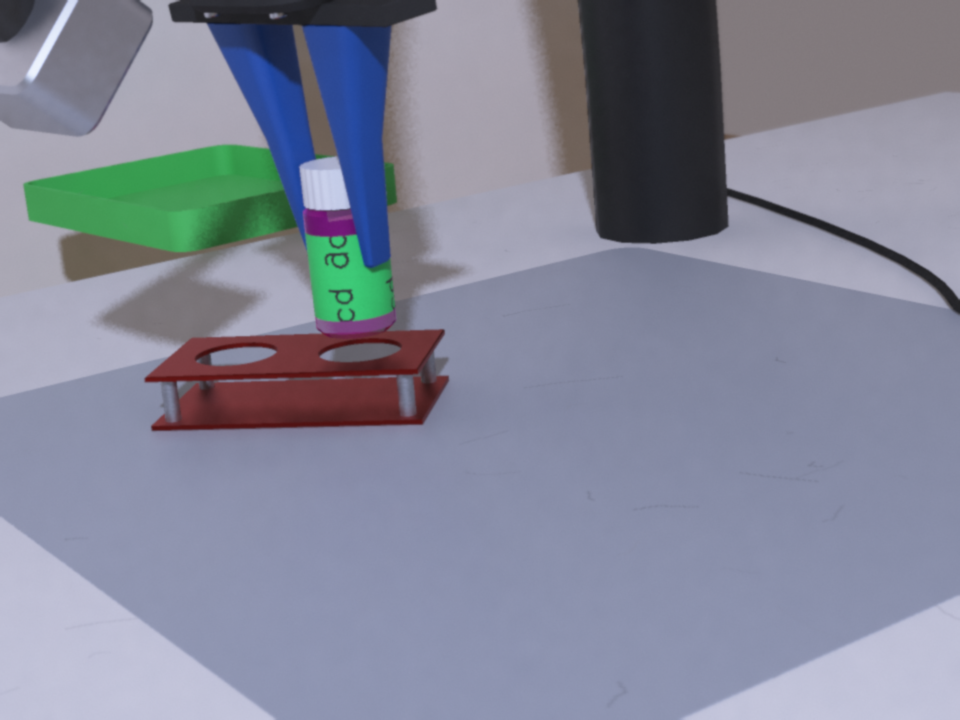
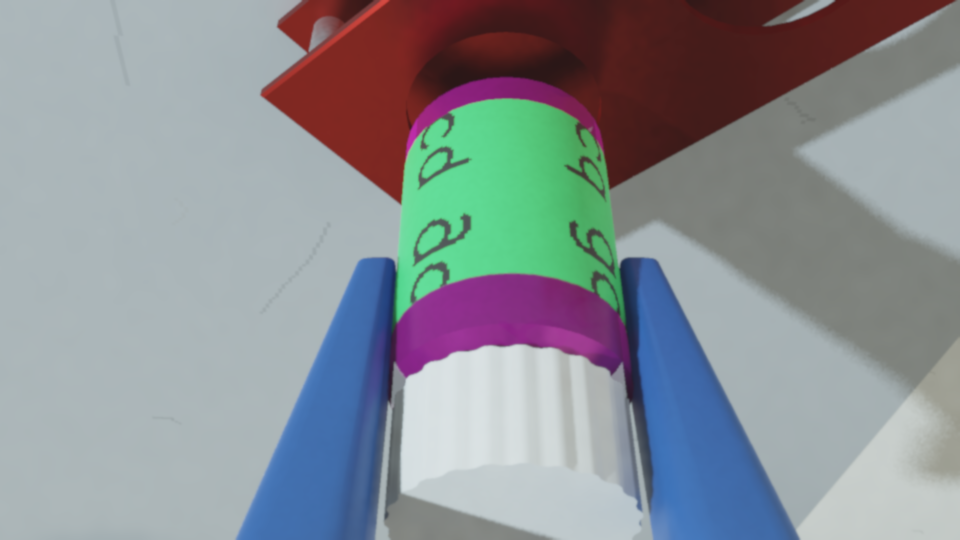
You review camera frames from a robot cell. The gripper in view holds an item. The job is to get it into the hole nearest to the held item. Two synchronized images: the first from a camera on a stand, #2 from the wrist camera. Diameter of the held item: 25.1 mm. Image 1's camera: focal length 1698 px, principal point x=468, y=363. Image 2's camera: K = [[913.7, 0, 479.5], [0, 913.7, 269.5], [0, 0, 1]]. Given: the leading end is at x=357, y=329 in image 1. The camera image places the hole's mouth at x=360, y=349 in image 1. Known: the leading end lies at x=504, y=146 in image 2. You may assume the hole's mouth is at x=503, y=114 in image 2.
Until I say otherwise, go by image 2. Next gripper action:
It's lined up and straight, so slide it straight in.
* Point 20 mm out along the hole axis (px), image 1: x=353, y=287
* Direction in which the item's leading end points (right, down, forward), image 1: [0.09, 0.95, 0.28]
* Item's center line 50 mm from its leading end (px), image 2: x=512, y=502
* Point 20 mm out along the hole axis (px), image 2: x=506, y=222
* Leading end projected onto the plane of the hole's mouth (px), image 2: x=503, y=112
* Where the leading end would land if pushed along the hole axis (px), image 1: x=359, y=350
